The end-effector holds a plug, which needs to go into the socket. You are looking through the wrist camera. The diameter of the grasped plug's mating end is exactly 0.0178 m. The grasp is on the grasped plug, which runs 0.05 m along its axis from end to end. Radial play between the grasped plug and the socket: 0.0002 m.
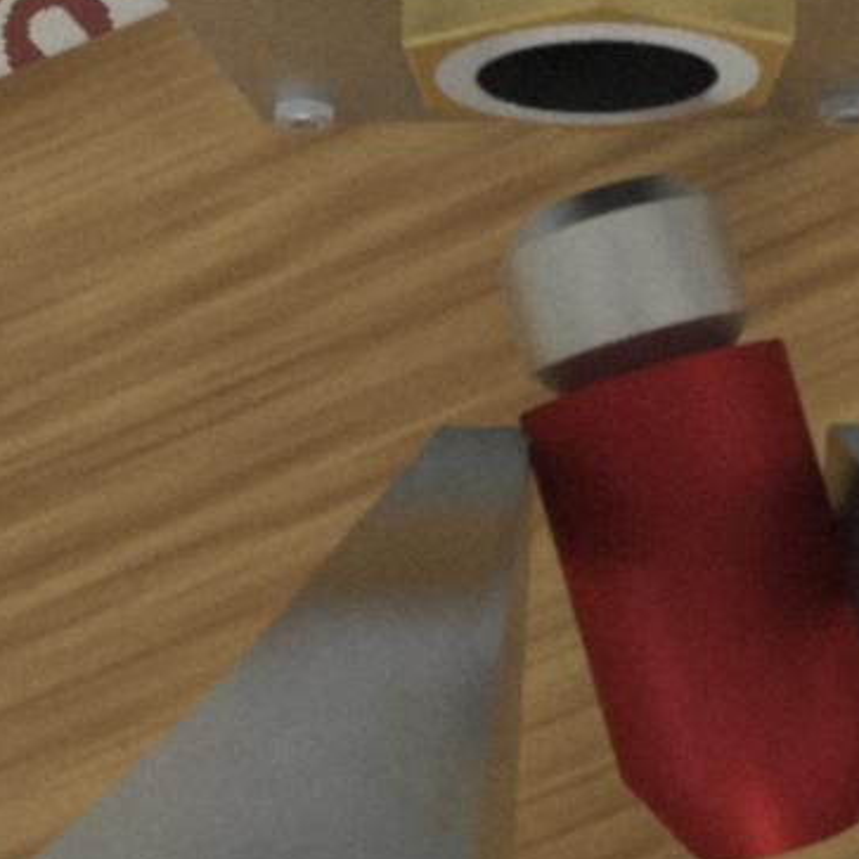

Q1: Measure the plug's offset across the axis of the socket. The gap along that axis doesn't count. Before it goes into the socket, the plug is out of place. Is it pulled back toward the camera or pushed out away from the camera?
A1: Pushed out
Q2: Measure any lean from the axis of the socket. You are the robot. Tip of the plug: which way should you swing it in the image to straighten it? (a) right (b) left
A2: a
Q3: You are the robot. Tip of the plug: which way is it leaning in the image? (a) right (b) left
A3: b
